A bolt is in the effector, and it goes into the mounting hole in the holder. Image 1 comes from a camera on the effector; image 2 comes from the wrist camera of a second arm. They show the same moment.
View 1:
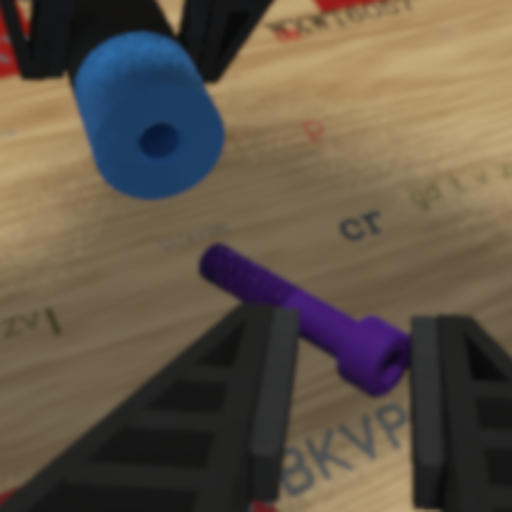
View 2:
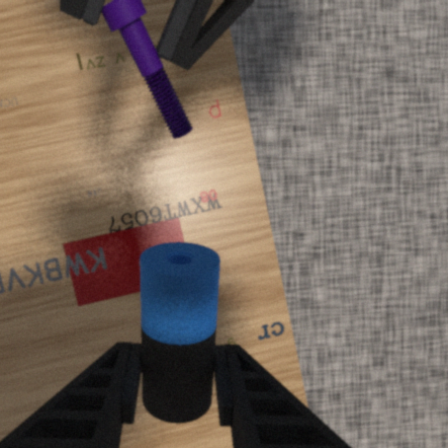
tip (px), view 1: (212, 260)
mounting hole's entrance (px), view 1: (160, 143)
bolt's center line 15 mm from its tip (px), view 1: (324, 327)
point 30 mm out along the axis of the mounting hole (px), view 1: (229, 302)
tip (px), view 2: (182, 133)
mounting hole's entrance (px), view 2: (180, 257)
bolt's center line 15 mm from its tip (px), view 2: (141, 49)
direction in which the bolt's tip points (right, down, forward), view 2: [0.44, 0.78, 0.44]
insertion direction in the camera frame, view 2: [-0.01, 0.92, 0.38]
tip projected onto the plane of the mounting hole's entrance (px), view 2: (180, 257)
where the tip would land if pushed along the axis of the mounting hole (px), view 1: (160, 142)
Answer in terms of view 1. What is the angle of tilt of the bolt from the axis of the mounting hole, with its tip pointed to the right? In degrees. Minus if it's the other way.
-27
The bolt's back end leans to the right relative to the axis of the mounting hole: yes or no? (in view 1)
yes
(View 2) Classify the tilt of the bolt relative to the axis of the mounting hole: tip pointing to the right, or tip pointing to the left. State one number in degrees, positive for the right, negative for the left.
27
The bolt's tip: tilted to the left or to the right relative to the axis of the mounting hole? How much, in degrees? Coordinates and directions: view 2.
27° right
